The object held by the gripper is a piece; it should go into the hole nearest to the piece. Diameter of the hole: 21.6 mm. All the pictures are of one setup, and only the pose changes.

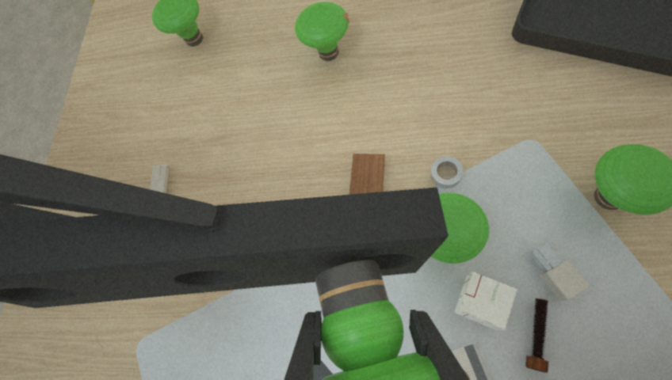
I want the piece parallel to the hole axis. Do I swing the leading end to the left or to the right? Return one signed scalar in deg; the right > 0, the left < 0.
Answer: 8.4

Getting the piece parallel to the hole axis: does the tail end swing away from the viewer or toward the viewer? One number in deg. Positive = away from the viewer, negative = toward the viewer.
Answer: -1.4

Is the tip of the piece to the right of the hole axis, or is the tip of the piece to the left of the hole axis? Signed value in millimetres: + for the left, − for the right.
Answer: 10.5

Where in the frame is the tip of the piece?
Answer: [346, 270]

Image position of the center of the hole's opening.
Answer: [379, 263]

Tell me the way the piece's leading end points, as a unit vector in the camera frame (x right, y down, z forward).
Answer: [-0.24, -0.88, 0.40]

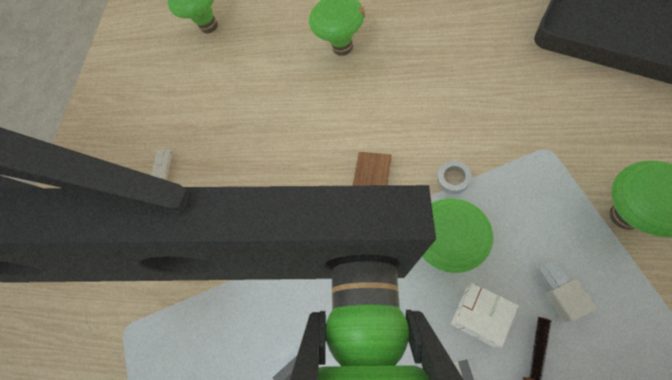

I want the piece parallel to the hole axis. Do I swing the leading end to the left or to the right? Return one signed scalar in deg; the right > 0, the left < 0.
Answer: -0.1

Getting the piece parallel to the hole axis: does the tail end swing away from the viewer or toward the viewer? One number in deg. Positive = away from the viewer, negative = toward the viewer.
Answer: -0.2

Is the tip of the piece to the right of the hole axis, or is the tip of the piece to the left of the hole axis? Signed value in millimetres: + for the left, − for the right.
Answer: -0.4

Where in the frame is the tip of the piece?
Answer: [364, 269]

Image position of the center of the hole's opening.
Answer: [362, 264]

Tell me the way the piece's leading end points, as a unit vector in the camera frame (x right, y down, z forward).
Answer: [-0.01, -0.91, 0.42]

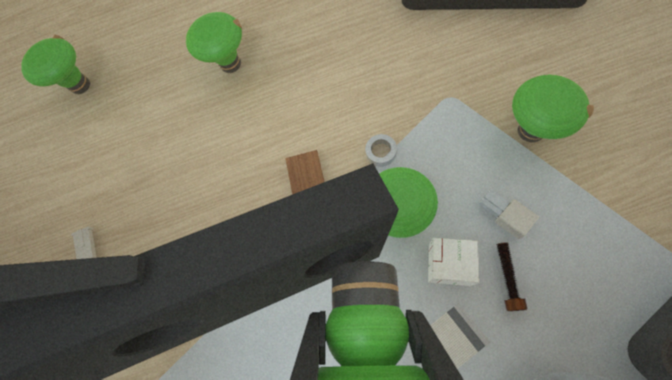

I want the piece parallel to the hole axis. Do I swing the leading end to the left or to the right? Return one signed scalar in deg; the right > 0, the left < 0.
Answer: -23.0

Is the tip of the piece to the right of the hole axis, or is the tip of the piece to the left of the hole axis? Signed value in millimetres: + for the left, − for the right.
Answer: -5.4

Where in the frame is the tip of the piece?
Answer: [363, 269]

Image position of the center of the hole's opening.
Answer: [339, 260]

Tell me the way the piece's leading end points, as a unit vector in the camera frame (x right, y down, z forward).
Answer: [-0.01, -0.90, 0.43]

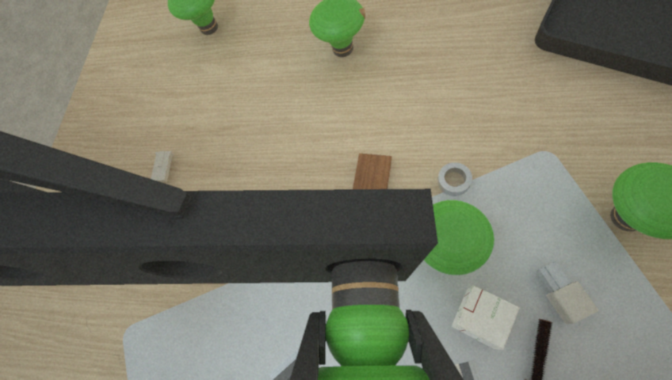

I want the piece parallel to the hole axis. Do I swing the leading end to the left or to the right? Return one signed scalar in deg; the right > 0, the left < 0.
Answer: 0.0

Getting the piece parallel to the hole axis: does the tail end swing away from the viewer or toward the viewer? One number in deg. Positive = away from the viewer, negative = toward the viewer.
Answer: 0.0

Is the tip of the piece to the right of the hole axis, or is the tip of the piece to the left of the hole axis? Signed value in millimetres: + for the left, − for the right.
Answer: 0.0

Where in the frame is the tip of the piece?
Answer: [363, 269]

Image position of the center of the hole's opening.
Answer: [363, 268]

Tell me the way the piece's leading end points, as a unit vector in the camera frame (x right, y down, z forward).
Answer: [-0.01, -0.90, 0.43]

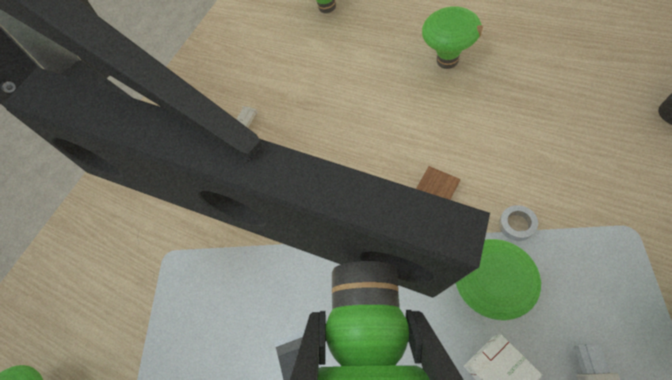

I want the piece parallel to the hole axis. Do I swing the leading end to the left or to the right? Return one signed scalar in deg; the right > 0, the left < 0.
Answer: 20.8

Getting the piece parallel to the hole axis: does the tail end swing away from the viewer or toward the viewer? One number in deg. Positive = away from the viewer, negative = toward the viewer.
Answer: -0.7

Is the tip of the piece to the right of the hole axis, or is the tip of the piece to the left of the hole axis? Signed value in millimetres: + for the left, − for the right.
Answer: 8.9

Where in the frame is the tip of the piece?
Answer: [363, 269]

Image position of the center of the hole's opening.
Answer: [396, 268]

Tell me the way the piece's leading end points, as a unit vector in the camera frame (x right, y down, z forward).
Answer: [-0.01, -0.90, 0.43]

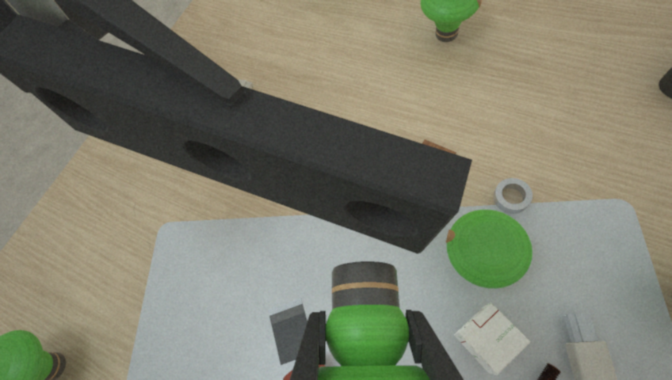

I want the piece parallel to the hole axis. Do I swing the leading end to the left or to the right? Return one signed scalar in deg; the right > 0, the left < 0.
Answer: 21.3

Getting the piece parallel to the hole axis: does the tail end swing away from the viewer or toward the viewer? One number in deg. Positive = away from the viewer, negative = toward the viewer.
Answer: 2.3

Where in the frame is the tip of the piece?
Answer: [363, 269]

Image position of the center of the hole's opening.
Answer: [379, 219]

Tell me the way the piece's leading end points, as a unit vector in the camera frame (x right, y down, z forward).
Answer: [-0.01, -0.90, 0.43]

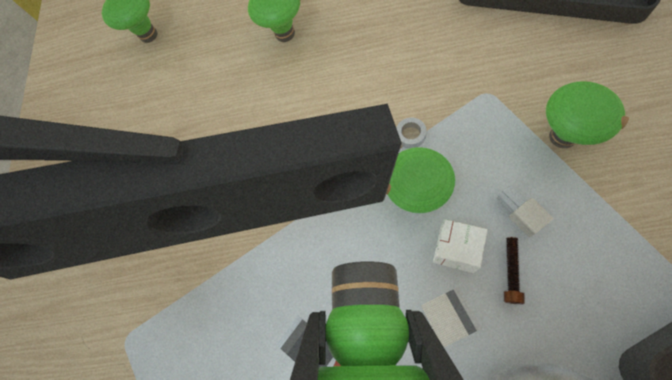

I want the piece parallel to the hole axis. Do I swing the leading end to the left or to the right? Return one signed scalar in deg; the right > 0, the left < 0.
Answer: -12.0

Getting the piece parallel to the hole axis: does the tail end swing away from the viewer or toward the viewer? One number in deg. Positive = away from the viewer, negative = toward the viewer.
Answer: 1.7

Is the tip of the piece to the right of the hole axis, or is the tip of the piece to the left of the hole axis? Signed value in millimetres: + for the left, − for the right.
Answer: 0.8

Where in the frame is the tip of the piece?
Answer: [363, 269]

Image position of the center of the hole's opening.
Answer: [345, 188]

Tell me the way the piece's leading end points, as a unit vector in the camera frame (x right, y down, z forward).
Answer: [-0.01, -0.90, 0.43]

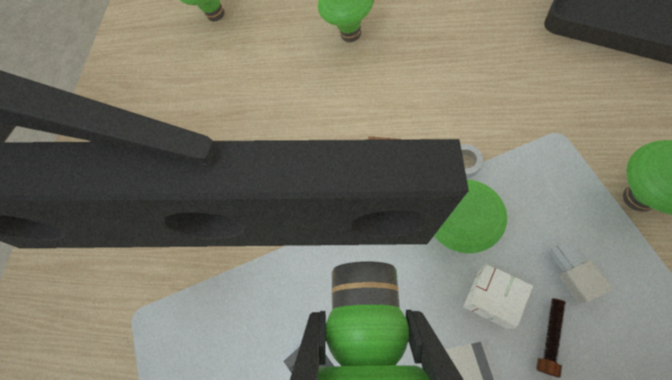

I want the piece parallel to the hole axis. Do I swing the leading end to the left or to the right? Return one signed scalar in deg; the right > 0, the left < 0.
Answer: 0.0

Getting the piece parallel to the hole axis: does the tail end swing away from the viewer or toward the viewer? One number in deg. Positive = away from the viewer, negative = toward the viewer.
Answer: 0.0

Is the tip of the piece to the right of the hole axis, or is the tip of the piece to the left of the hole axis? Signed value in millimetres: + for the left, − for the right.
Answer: 7.9

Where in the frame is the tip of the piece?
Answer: [363, 269]

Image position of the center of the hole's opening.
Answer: [388, 225]

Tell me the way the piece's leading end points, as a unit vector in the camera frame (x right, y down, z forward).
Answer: [-0.01, -0.90, 0.43]
